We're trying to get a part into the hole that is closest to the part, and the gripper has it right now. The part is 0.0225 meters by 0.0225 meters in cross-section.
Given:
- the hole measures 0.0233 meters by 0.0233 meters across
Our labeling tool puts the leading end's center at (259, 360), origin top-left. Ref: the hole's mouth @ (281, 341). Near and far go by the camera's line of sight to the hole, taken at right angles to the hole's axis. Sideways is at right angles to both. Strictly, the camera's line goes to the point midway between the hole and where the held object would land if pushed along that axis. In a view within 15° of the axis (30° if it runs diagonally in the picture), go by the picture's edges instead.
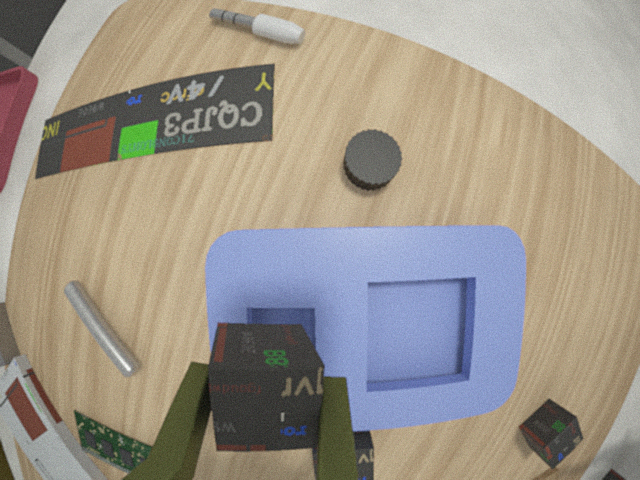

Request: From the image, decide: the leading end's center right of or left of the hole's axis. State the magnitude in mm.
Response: 2.9 mm left
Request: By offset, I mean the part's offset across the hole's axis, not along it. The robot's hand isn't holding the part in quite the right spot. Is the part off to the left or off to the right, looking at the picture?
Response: It's off to the left.
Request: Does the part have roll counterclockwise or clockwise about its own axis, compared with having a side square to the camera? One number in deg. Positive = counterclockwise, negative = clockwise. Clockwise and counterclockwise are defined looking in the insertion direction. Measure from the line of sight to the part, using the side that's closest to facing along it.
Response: -7
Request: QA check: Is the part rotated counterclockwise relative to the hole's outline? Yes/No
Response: No
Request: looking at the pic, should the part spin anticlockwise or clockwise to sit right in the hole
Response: anticlockwise
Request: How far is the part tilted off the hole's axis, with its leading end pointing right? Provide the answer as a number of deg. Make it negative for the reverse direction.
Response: -17
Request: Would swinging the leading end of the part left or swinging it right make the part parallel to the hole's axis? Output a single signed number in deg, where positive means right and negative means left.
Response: 17
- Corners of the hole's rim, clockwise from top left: (246, 307), (315, 307), (316, 373), (250, 371)
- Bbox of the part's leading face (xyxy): [219, 323, 299, 391]
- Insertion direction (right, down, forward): [0.03, 0.04, 1.00]
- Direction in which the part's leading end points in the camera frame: [-0.24, -0.07, 0.97]
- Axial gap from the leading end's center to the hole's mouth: 19.4 mm
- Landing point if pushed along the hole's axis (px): (271, 340)
